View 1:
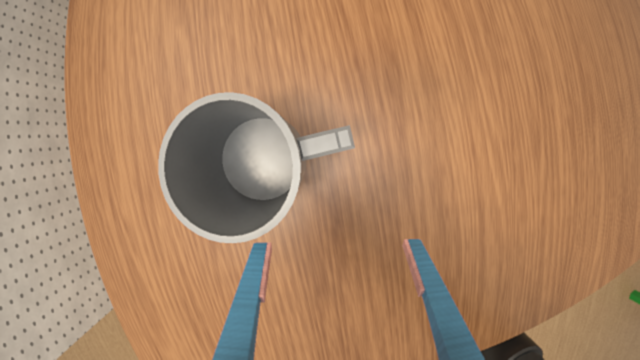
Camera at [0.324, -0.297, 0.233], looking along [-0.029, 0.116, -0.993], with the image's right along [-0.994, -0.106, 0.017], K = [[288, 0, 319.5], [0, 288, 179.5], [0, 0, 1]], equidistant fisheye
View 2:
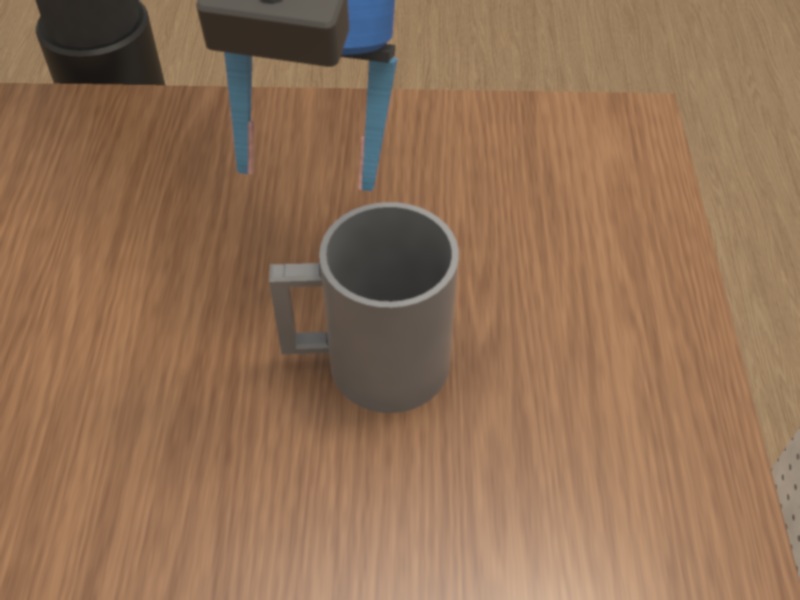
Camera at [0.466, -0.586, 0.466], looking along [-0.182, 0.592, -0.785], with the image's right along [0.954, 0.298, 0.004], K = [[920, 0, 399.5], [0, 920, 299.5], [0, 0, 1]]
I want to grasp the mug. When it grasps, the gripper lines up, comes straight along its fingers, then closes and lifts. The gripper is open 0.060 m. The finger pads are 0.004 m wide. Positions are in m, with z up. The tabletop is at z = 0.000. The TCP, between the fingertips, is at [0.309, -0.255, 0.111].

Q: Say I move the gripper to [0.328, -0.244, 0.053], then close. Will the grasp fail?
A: Yes.

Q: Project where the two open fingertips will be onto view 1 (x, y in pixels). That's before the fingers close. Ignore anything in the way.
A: [255, 228] and [347, 227]

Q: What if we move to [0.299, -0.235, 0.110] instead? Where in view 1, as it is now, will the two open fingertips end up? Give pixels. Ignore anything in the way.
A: [292, 285] and [415, 279]

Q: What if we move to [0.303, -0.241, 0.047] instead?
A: [293, 234] and [381, 232]
